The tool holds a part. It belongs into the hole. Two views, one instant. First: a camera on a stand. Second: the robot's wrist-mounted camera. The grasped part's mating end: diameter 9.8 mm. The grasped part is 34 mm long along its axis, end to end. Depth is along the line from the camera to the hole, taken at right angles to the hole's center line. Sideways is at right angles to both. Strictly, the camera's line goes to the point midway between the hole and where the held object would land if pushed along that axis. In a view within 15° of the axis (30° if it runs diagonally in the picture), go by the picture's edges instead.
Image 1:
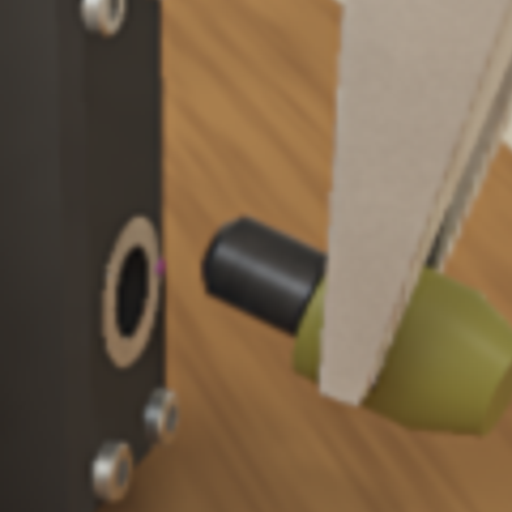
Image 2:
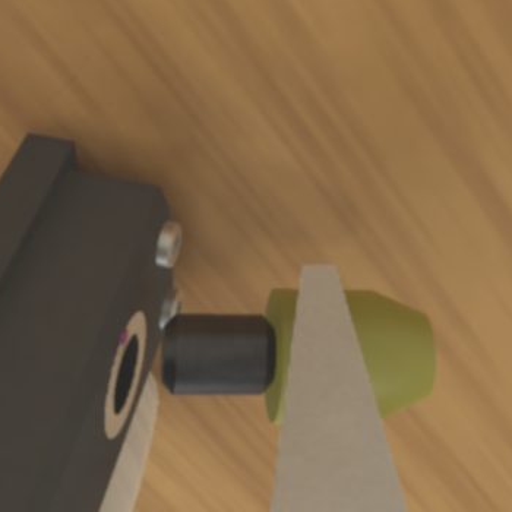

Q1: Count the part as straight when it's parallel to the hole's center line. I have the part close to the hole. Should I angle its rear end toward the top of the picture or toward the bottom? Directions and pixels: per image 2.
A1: Bottom

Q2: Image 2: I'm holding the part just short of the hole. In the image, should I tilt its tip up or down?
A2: Up

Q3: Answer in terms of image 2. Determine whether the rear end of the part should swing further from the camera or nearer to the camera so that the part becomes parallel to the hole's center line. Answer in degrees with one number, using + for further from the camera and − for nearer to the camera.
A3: -14.9

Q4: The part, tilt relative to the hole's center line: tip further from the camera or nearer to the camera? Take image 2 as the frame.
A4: nearer

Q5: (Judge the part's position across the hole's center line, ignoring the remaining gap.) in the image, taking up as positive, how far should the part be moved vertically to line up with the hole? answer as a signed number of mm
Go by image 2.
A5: -3.2 mm

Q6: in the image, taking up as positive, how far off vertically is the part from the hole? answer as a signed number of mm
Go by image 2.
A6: +3.2 mm

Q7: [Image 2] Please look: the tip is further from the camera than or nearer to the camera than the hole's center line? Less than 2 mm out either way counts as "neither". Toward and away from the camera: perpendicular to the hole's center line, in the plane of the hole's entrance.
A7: nearer

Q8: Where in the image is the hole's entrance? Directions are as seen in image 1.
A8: (131, 292)

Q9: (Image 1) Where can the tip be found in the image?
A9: (216, 249)

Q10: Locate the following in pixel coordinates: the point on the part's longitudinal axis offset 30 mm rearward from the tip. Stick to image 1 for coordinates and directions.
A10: (469, 373)

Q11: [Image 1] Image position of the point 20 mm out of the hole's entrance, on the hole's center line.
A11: (314, 316)

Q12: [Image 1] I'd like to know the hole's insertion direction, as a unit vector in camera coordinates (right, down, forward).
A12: [-0.87, -0.11, 0.48]

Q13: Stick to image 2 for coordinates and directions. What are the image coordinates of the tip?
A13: (162, 353)

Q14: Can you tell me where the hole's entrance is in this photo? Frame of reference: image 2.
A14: (126, 373)

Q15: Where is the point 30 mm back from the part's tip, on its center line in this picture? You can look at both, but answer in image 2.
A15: (393, 354)

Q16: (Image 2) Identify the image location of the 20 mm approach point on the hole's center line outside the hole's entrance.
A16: (272, 404)

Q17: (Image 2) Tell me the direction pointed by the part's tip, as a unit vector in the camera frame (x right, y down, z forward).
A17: [-0.98, -0.06, -0.17]

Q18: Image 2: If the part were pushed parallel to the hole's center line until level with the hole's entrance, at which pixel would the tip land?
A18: (116, 344)

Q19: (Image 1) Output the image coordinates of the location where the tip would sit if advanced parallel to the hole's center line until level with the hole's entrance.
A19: (163, 243)

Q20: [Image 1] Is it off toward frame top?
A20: Yes

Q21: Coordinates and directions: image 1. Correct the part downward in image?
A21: Yes
